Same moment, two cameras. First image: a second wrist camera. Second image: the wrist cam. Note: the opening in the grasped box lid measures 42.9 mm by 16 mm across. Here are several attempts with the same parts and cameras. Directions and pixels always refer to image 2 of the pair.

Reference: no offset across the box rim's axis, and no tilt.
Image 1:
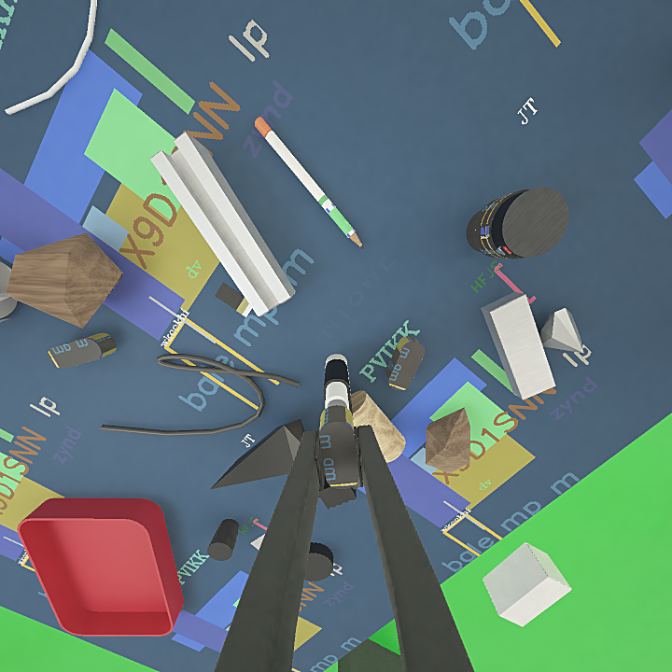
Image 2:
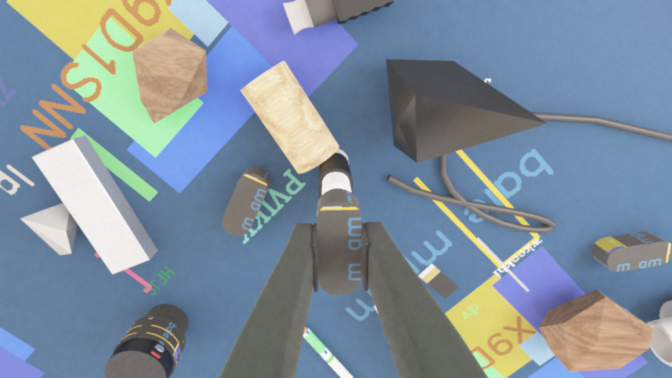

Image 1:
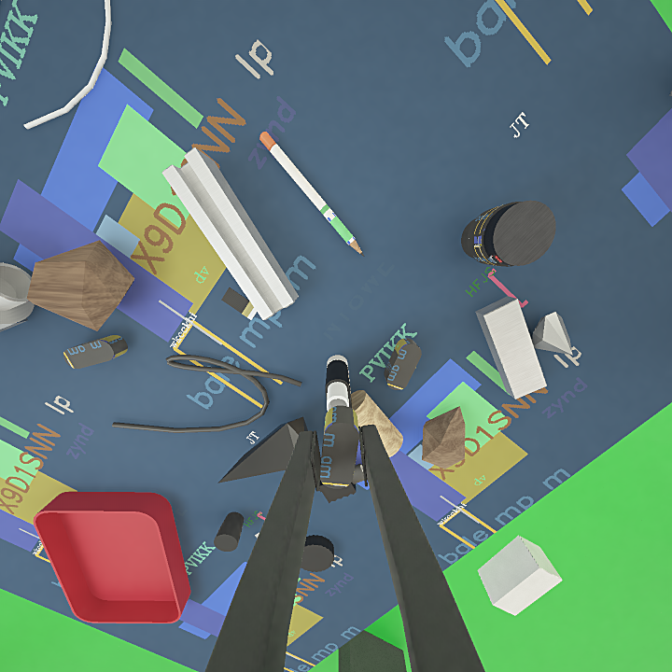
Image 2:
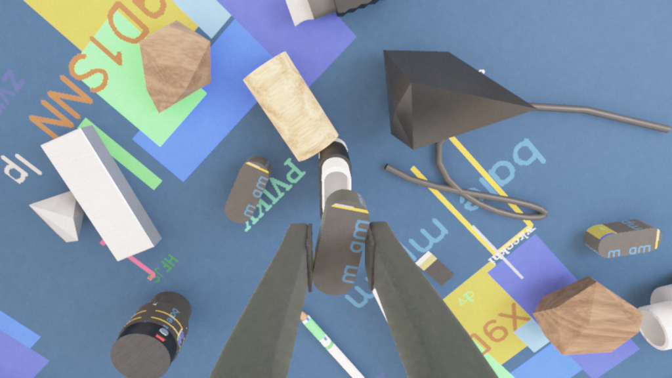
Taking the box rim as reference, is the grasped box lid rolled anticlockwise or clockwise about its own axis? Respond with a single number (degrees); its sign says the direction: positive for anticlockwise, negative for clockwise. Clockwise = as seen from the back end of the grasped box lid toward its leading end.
-13
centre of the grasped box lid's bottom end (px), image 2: [338, 234]
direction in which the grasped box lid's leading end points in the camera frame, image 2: [-0.04, -0.30, 0.95]

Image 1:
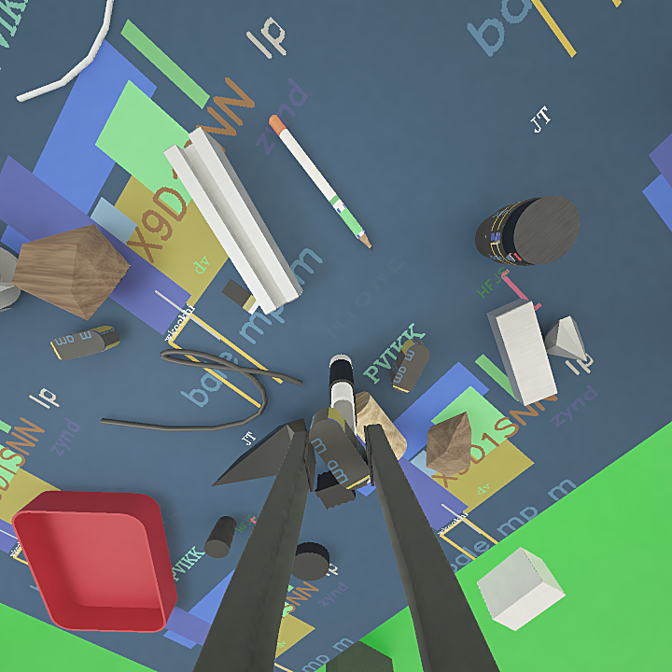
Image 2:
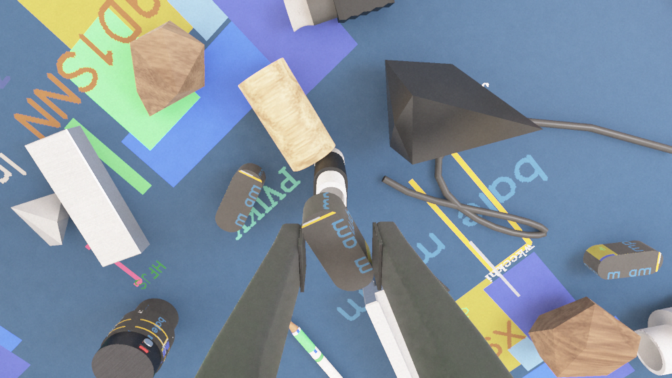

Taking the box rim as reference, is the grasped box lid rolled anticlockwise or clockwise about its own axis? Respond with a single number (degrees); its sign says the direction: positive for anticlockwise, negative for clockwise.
28
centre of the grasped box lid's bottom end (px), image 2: [337, 232]
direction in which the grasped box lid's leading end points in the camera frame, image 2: [-0.03, -0.46, 0.89]

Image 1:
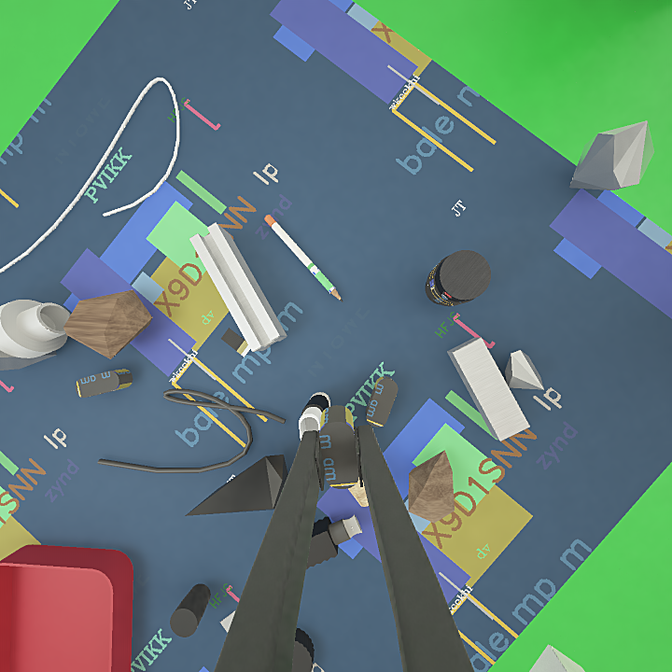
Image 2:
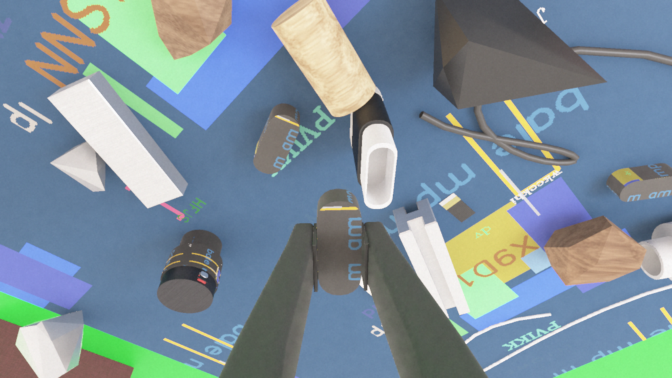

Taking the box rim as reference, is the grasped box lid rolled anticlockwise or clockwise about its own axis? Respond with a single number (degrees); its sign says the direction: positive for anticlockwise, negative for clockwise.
0
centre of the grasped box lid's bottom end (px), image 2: [338, 233]
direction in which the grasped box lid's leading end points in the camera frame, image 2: [-0.02, -0.33, 0.94]

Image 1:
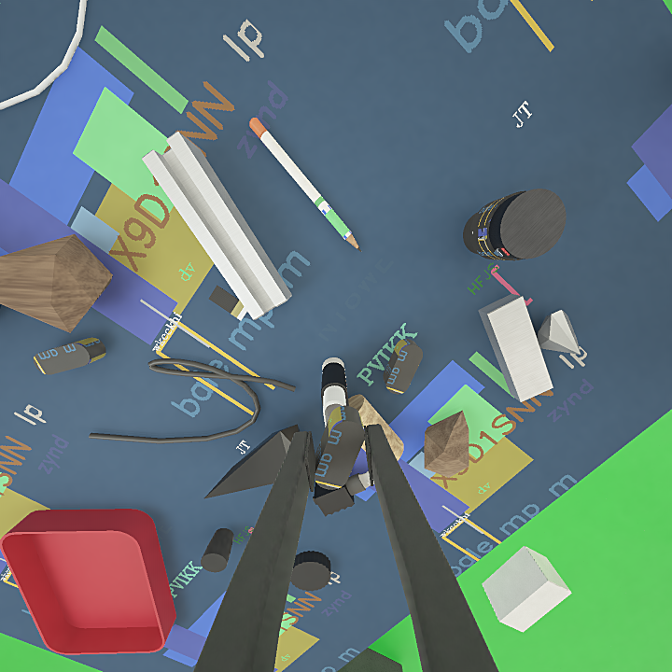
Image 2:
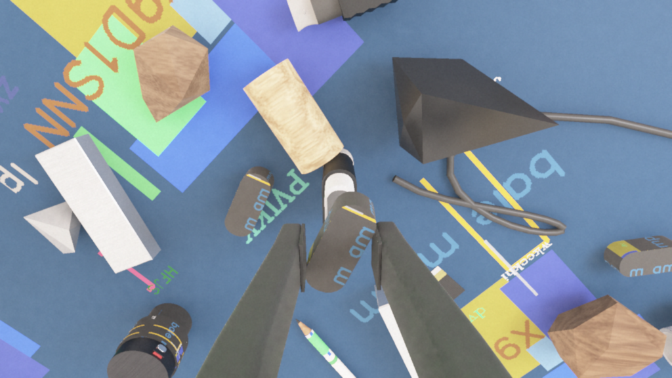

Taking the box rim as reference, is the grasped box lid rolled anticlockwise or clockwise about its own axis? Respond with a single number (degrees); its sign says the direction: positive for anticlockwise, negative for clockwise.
-26
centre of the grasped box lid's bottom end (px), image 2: [340, 233]
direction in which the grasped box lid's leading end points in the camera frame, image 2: [0.04, -0.35, 0.93]

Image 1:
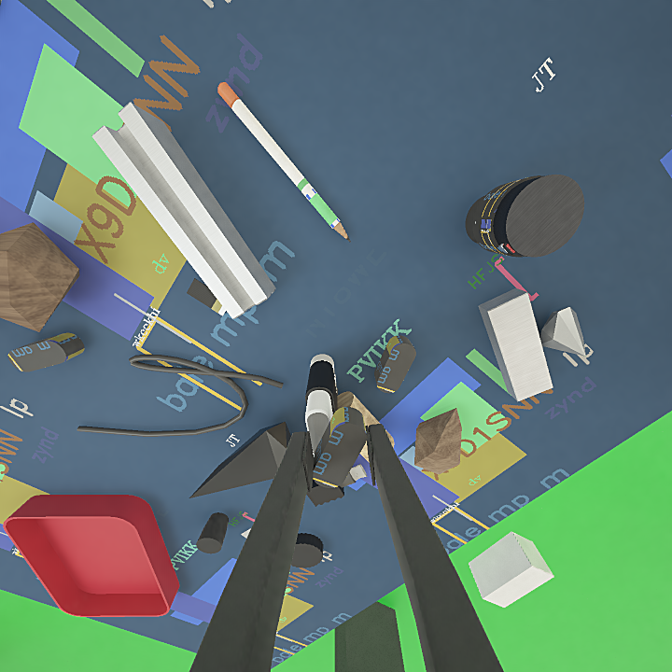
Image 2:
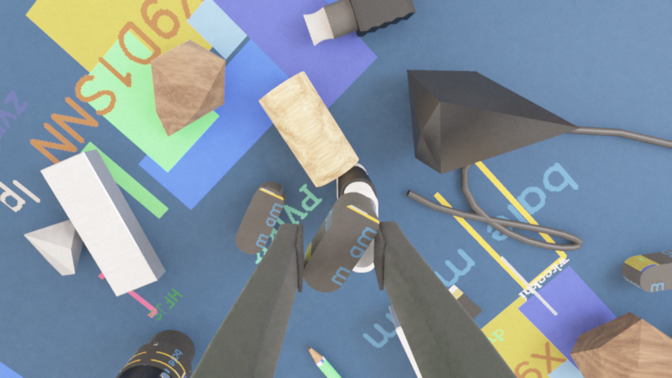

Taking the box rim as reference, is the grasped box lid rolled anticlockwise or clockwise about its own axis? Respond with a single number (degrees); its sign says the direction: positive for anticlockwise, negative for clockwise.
-31
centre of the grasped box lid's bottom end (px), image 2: [339, 233]
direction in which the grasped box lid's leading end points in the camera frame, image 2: [-0.02, -0.33, 0.94]
